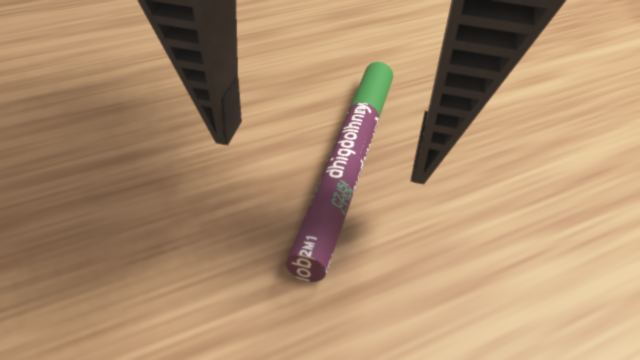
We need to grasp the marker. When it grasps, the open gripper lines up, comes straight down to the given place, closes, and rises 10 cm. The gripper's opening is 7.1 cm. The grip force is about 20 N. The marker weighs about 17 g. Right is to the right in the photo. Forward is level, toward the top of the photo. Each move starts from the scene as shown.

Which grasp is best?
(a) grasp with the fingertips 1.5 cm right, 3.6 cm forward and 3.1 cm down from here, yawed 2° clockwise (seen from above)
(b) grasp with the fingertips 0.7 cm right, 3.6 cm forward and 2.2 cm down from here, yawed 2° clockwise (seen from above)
(a)

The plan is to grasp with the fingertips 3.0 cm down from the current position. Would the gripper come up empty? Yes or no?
No

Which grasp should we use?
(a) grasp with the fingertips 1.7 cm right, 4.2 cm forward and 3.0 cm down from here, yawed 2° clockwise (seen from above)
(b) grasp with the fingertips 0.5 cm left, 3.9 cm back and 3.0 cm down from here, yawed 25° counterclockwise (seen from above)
(a)

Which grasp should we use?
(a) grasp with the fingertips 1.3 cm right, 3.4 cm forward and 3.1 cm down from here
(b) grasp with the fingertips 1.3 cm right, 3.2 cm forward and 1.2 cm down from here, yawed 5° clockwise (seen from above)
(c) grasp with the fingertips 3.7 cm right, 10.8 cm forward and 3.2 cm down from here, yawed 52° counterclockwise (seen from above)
(a)

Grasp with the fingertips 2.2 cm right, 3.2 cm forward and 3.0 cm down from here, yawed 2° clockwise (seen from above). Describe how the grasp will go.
It's held firmly, and lifts cleanly.

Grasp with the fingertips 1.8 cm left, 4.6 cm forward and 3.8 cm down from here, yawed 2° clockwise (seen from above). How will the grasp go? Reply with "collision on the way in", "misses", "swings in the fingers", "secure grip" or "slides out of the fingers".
collision on the way in

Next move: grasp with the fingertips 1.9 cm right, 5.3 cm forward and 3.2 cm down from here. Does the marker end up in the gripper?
Yes
